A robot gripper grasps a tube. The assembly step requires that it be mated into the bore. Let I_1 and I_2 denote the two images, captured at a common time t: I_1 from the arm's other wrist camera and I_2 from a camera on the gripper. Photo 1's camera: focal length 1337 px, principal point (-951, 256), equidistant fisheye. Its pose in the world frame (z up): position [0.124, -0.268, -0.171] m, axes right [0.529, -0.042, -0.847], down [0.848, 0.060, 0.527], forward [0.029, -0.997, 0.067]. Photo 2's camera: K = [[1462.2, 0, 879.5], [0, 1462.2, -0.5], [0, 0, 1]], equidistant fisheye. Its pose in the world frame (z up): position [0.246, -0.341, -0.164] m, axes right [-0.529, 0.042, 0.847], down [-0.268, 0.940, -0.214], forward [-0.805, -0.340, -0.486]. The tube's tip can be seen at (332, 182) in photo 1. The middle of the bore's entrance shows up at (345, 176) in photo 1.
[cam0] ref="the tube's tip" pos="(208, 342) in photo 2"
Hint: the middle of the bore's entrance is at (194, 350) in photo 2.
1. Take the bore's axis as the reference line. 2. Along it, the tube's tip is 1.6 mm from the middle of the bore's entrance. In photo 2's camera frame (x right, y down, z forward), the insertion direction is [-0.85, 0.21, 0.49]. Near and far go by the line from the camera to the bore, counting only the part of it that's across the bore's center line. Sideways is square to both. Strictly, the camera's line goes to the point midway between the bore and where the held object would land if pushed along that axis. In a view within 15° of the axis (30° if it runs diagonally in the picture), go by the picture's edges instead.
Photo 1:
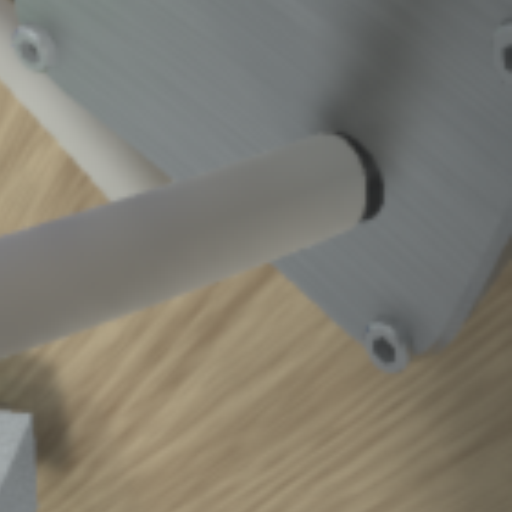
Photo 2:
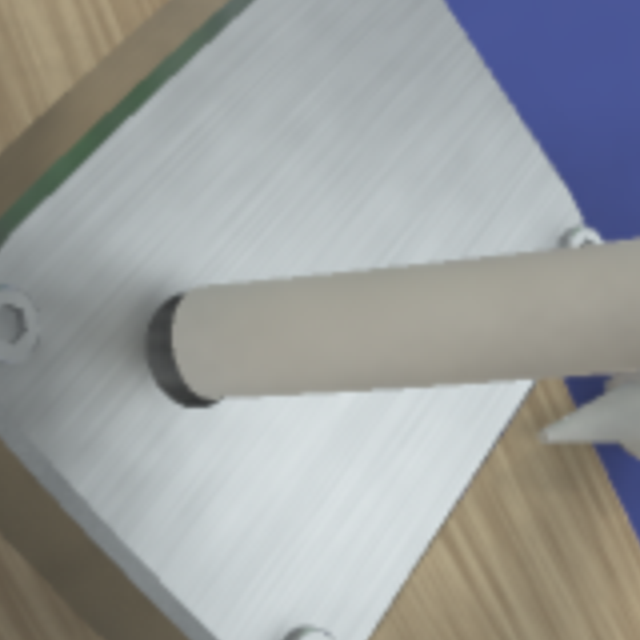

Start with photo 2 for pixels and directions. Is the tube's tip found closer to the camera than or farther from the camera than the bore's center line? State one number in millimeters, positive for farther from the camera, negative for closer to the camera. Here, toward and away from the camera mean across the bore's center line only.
0.4
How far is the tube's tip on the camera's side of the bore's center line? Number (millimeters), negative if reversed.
-0.4
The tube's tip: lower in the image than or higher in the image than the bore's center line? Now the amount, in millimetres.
Higher, 0.6 mm
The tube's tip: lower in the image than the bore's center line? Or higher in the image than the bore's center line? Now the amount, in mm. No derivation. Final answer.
Higher, 0.6 mm
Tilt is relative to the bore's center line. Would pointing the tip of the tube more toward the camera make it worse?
Yes
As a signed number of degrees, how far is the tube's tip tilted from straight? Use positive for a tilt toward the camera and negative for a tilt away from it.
+19°
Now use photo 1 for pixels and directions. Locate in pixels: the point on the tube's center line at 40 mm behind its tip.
(30, 287)
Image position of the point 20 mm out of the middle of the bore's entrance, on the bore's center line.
(235, 296)
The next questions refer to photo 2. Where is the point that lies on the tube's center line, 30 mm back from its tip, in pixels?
(537, 315)
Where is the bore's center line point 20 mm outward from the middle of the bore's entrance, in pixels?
(341, 338)
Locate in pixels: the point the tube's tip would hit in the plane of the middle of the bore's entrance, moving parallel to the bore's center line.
(197, 343)
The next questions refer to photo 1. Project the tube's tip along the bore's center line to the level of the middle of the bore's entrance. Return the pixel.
(340, 173)
